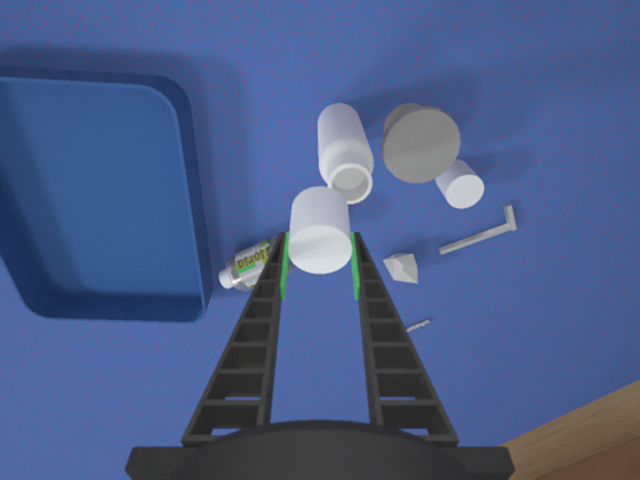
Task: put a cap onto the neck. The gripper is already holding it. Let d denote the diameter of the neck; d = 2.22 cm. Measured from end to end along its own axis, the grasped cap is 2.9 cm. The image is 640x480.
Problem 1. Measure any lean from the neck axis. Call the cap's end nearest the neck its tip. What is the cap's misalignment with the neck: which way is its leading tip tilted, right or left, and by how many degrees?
Right, 1.6 degrees
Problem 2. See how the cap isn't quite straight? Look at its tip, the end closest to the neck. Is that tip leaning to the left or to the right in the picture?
Right
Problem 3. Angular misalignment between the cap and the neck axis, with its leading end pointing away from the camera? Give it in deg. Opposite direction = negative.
-6.0
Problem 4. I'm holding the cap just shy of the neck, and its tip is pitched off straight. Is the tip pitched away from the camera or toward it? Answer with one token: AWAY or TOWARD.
TOWARD
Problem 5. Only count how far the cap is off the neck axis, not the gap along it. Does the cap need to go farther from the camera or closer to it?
Closer to the camera, by 4 mm.
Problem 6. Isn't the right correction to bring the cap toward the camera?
Yes
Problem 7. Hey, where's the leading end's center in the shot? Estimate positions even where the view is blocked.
(319, 210)
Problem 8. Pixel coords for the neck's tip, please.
(350, 184)
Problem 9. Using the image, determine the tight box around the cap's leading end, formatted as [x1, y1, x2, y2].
[292, 186, 347, 232]
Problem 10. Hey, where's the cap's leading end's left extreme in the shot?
(292, 212)
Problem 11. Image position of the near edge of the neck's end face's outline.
(348, 164)
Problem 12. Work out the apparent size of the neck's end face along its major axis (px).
43 px
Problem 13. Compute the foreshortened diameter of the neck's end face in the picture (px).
39 px
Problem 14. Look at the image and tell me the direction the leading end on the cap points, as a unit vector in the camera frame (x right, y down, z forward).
[0.00, -0.64, 0.77]
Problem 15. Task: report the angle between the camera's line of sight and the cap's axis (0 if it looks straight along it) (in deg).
35.0 degrees
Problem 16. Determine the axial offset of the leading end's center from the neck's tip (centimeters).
1.5 cm
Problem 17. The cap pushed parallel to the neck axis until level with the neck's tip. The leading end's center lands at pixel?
(319, 195)
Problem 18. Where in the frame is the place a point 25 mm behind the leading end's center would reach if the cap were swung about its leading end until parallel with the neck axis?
(320, 239)
